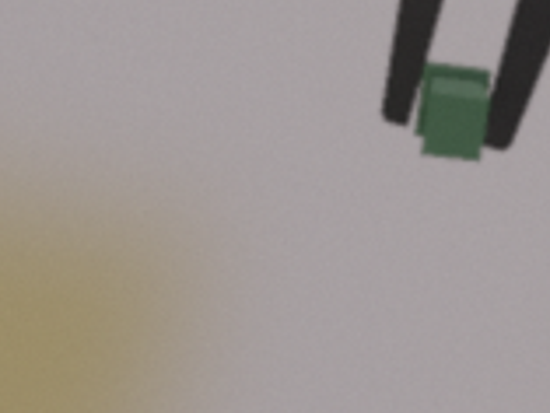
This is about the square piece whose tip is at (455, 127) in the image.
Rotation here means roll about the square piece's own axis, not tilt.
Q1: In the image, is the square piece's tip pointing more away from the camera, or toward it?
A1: Toward
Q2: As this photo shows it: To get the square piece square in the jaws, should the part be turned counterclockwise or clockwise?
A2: Clockwise
